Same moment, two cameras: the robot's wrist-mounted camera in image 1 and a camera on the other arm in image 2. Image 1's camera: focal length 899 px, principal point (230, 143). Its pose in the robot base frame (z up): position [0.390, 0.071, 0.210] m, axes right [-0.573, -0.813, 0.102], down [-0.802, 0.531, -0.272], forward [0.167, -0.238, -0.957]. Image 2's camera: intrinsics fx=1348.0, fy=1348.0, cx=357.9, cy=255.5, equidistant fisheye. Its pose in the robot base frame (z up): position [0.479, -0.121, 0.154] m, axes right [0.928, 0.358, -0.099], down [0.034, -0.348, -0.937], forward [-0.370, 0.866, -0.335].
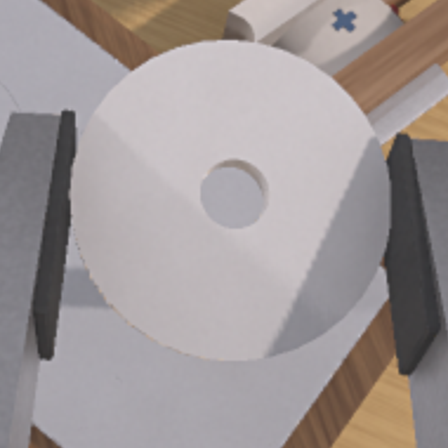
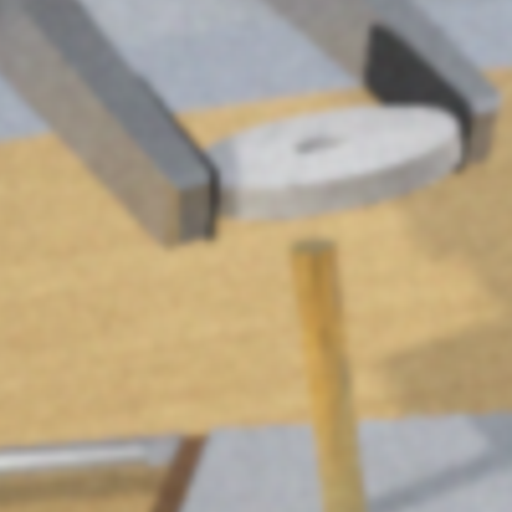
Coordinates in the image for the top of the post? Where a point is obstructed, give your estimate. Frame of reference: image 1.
(224, 254)
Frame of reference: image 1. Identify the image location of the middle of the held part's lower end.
(229, 200)
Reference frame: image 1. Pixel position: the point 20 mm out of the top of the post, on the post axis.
(240, 227)
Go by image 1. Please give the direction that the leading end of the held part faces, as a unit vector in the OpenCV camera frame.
[-0.15, 0.23, 0.96]
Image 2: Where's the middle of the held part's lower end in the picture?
(325, 174)
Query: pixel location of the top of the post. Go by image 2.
(313, 245)
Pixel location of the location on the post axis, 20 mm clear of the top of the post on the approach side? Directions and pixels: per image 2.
(298, 115)
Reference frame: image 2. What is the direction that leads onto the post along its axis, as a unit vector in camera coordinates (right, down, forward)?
[0.10, 0.94, 0.34]
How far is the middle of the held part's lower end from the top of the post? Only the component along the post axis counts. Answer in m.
0.012 m
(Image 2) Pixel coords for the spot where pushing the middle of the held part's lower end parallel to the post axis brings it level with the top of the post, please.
(334, 252)
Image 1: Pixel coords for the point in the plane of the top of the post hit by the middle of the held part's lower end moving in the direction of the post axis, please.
(220, 218)
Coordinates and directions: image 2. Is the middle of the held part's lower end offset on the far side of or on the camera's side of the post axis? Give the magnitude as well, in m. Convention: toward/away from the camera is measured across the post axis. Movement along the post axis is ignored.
camera's side, 0.004 m
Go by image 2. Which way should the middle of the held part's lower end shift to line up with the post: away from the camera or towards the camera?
away
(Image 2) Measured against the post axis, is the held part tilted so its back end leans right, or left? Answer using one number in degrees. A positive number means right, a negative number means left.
-3
